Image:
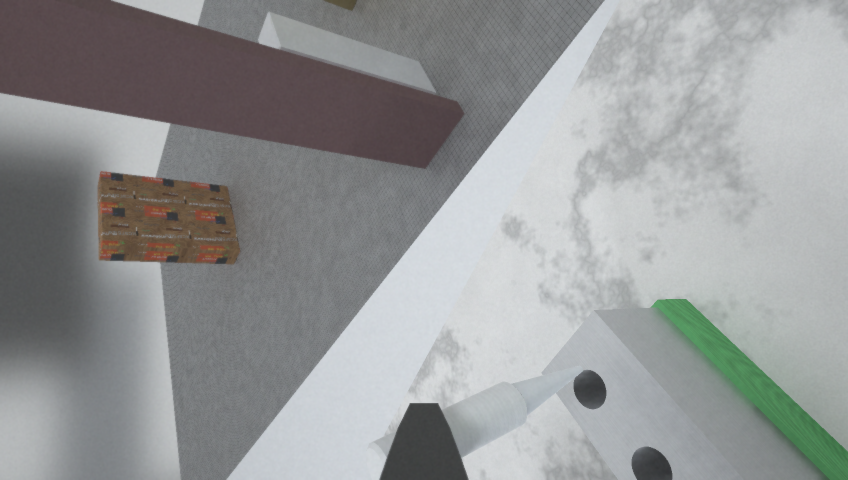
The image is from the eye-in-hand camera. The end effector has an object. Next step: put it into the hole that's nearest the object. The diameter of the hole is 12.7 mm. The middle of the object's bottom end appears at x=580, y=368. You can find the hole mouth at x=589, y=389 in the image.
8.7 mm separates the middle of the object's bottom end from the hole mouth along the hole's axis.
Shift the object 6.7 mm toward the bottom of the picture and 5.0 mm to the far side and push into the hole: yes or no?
No. Tilt the object's rear end 12 deg toward the top of the picture and 9 deg to the near side, pivoting on its tip. Then make that move, and push it straight in.
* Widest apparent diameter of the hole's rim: 41 px
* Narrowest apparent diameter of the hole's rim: 31 px
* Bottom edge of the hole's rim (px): x=594, y=409
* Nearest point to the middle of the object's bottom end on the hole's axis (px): x=573, y=392
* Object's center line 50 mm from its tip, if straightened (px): x=462, y=386
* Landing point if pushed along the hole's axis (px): x=596, y=366
